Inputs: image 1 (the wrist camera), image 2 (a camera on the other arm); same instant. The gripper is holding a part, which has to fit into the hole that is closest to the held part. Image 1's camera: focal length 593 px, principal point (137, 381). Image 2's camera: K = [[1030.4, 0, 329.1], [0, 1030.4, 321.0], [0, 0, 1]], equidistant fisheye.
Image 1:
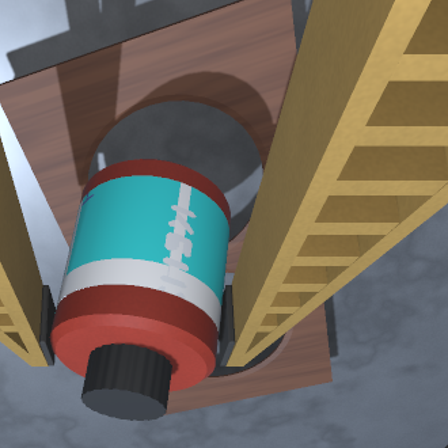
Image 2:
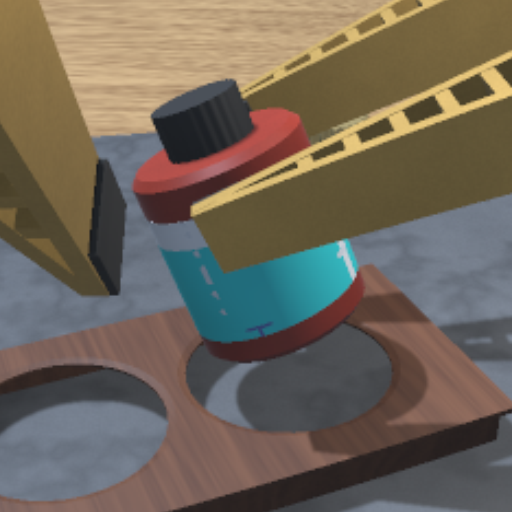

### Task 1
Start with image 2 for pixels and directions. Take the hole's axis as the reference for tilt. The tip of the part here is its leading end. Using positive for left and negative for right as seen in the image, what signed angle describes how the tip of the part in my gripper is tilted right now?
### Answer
-20.3°
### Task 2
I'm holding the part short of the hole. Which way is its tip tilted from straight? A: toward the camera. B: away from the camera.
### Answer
A
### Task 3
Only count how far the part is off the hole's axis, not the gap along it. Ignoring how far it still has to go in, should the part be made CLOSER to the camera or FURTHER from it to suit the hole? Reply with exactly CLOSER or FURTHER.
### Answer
CLOSER
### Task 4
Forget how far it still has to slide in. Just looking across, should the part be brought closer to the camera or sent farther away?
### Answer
closer
